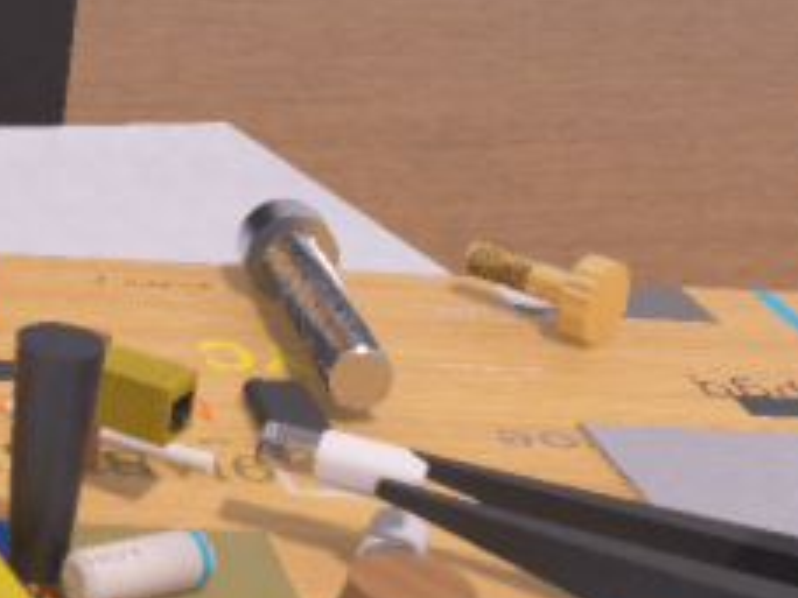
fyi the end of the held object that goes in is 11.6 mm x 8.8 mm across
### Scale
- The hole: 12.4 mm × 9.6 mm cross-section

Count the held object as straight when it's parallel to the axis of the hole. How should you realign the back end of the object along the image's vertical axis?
Tilt it down
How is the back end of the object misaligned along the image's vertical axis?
Tilted up
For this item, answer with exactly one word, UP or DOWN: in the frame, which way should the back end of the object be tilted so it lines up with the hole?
DOWN
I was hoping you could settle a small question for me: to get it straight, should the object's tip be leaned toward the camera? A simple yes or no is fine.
No
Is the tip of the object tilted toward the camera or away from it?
toward
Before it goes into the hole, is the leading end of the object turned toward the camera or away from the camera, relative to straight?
toward
